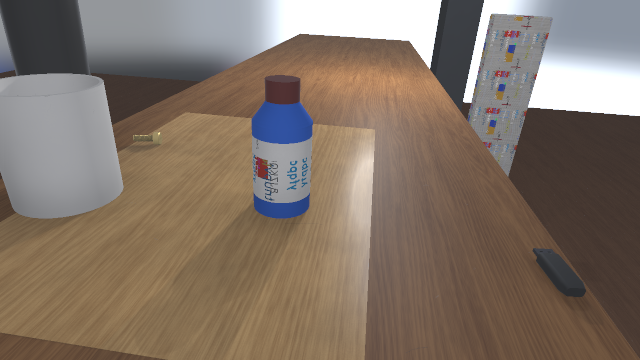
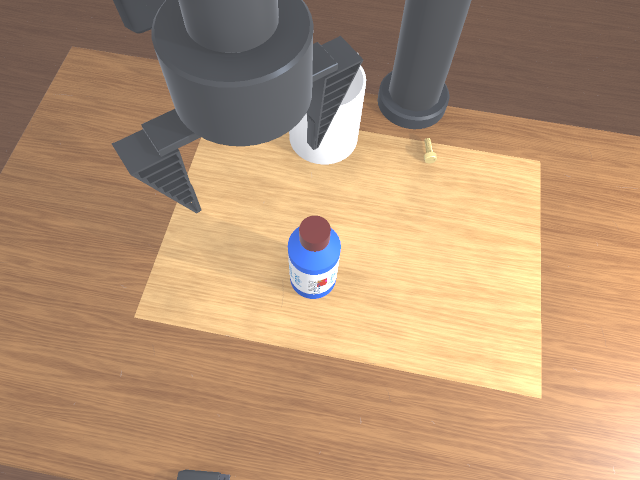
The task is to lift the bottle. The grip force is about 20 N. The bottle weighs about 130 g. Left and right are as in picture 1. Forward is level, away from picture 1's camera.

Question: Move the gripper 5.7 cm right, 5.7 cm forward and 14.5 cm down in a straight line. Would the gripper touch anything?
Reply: No
